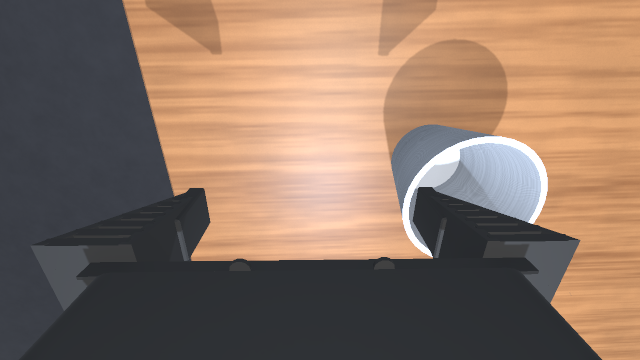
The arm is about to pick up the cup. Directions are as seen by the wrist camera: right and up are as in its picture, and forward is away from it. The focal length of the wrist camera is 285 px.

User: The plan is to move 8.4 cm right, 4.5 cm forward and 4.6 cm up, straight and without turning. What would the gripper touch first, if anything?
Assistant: The cup
